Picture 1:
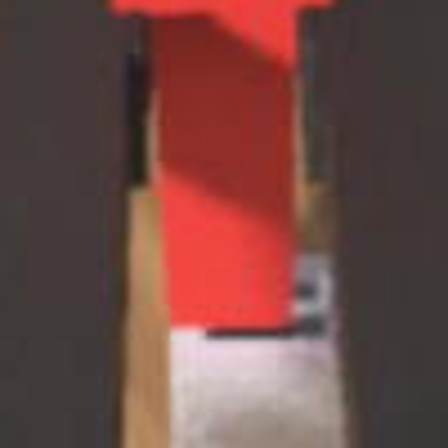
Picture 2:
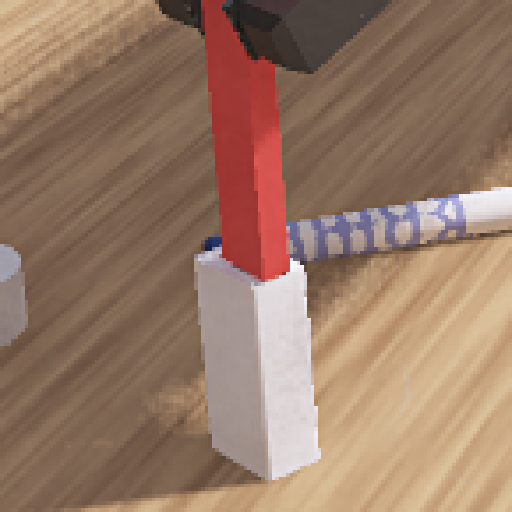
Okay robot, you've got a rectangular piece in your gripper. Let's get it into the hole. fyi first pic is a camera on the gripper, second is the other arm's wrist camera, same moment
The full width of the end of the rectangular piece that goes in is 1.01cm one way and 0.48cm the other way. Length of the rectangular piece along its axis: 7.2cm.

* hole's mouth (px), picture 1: (267, 310)
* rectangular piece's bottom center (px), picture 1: (230, 302)
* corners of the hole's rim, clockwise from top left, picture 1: (202, 283), (329, 280), (332, 338), (203, 341)
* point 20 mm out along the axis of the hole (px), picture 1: (275, 181)
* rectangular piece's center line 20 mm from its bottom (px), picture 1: (226, 168)
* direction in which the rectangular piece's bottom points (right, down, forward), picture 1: [-0.01, 0.68, 0.73]
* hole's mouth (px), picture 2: (248, 261)
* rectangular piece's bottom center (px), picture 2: (256, 266)
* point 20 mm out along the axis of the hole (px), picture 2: (237, 138)
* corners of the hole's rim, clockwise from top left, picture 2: (214, 256), (241, 246), (283, 266), (255, 277)
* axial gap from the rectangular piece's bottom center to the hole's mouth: 0.4 mm
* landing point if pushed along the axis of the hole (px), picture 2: (256, 269)
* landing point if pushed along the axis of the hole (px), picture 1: (230, 304)
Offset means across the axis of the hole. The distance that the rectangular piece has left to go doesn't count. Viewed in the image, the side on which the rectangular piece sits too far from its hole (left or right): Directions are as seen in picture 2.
Right
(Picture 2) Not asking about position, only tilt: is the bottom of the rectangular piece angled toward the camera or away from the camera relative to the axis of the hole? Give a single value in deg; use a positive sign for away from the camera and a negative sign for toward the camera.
2
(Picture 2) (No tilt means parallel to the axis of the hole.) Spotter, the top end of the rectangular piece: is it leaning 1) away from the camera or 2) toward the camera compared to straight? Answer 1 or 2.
2
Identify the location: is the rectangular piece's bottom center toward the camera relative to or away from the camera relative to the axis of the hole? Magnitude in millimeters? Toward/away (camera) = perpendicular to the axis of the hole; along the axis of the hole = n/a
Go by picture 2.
toward, 2.8 mm
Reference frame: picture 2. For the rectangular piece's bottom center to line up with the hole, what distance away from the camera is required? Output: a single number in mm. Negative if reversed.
2.8
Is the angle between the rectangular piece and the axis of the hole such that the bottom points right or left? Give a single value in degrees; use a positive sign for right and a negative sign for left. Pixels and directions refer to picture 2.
0
